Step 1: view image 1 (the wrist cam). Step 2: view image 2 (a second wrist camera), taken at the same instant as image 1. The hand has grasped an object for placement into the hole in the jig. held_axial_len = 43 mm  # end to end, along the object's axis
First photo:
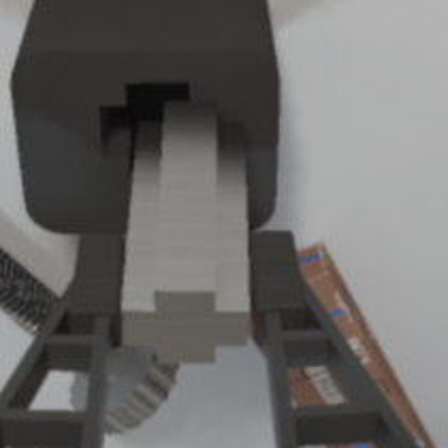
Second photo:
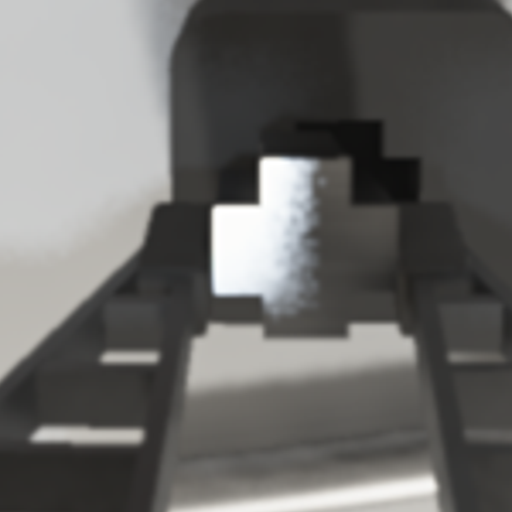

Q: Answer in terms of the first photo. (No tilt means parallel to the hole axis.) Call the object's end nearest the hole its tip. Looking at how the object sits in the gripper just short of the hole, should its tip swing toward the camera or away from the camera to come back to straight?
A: Its tip should swing 8° away from the camera.
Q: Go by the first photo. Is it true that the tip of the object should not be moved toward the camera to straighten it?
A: Yes
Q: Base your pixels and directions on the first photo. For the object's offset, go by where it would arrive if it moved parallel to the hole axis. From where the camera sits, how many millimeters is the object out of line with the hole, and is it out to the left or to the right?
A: 6.0 mm, to the right
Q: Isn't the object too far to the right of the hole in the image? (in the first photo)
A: Yes
